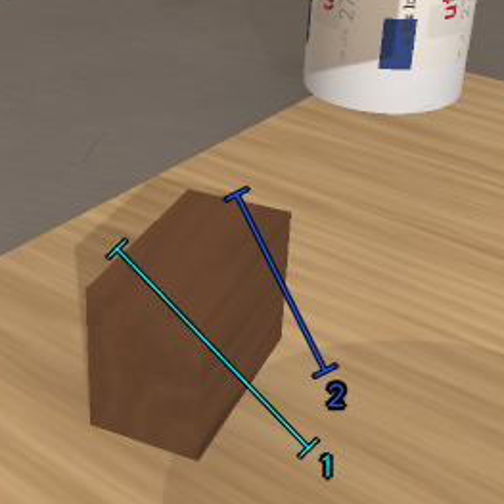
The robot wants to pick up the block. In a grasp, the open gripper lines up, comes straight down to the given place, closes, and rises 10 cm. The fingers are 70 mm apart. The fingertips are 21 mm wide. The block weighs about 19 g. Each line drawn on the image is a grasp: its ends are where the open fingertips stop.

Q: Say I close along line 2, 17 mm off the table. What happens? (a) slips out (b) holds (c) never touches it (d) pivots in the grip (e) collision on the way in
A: a
